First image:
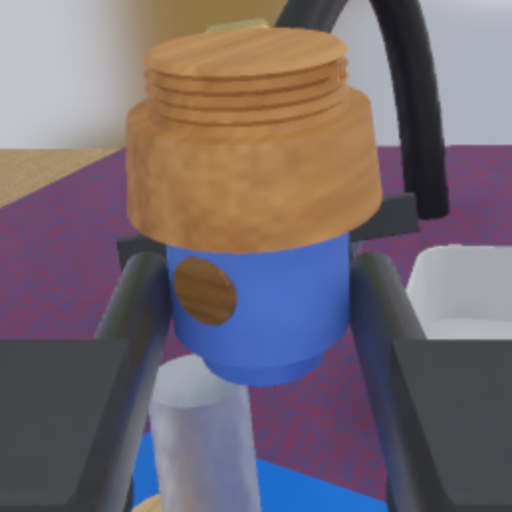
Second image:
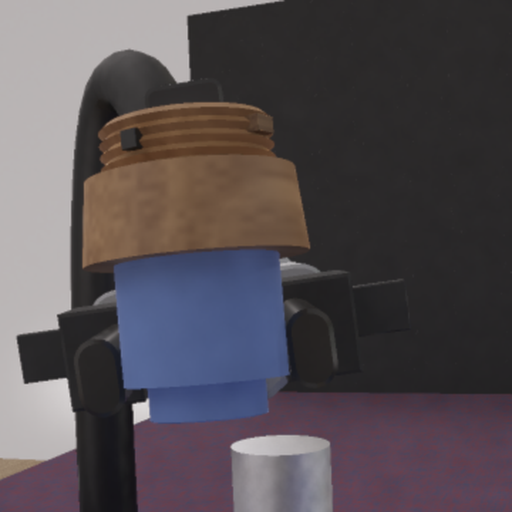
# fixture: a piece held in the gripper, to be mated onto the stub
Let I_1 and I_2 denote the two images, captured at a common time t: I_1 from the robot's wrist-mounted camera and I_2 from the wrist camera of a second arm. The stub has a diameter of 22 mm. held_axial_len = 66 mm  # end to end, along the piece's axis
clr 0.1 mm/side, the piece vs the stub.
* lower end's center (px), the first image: (264, 348)
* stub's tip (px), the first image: (196, 378)
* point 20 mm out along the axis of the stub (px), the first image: (186, 292)
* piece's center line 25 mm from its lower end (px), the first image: (257, 242)
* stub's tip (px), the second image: (280, 444)
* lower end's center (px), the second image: (209, 416)
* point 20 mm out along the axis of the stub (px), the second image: (276, 355)
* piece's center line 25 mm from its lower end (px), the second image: (200, 306)
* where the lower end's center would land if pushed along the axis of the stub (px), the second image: (210, 446)
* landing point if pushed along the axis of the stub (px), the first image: (266, 377)

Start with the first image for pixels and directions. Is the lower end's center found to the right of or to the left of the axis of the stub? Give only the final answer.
right

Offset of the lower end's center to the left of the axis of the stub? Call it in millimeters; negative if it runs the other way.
-15

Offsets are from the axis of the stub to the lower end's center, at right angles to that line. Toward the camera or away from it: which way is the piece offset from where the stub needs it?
Toward

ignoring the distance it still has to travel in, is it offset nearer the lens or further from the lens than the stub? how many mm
nearer the lens, 3 mm

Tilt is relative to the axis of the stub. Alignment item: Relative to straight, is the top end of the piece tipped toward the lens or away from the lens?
The top end is tipped 5.5° toward the lens.

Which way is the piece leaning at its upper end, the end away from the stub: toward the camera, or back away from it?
Toward the camera

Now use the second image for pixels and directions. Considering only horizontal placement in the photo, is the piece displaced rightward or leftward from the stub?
It's displaced leftward.
